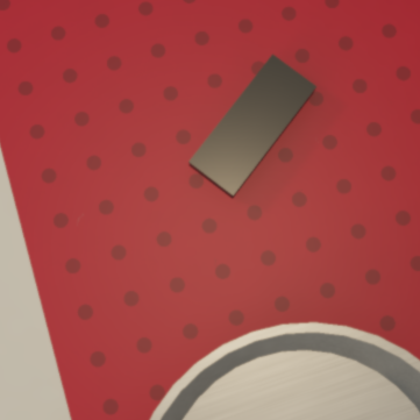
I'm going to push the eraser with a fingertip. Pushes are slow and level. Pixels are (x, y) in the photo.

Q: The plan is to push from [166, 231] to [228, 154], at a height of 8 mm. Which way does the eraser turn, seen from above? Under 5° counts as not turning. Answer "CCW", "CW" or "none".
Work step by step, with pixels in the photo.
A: In the photo, it goes mostly up.
The center of mass is at [252, 126].
The push's line passes through the center of mass.
Pushing up, through the center of mass, slides it with almost no turn.
Answer: none
